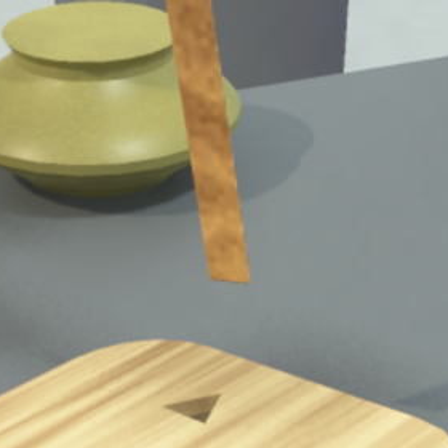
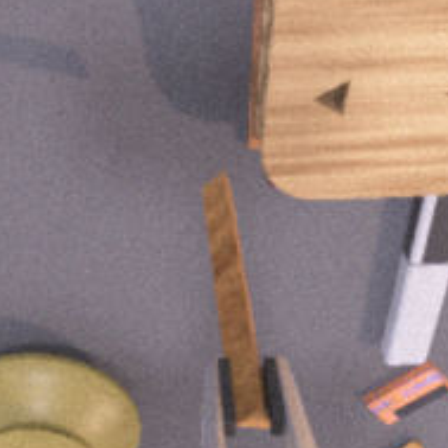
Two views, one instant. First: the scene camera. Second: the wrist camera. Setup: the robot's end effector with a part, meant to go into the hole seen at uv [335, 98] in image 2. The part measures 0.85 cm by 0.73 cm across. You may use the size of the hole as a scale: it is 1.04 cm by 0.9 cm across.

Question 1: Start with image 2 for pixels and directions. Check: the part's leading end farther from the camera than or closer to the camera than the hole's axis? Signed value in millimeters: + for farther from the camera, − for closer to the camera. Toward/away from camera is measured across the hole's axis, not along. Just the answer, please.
11.2
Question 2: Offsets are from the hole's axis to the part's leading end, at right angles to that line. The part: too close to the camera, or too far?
Too far
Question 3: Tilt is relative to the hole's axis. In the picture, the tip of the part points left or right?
left
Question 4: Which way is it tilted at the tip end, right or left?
left
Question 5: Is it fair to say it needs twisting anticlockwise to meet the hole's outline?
No
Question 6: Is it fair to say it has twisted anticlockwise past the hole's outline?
Yes
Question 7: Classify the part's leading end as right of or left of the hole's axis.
left
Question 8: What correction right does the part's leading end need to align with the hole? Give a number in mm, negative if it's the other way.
32.8
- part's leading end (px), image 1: (236, 277)
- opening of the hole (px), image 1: (196, 407)
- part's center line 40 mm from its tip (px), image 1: (204, 63)
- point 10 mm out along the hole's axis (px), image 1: (188, 353)
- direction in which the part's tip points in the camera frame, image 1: [0.15, 0.86, 0.48]
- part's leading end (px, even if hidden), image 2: (218, 182)
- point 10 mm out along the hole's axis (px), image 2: (341, 122)
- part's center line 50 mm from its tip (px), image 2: (241, 326)
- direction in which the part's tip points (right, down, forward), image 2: [-0.06, -0.82, 0.56]
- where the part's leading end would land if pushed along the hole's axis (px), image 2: (217, 163)
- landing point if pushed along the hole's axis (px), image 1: (240, 317)
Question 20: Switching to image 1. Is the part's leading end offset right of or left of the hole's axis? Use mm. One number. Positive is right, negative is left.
9.6
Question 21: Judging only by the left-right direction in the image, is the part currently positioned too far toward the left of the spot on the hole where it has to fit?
No
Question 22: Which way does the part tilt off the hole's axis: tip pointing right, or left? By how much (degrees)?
right, 2°
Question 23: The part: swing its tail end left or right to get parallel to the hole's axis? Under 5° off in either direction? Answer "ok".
ok
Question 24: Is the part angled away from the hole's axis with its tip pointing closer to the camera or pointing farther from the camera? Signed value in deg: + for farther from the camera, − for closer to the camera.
2
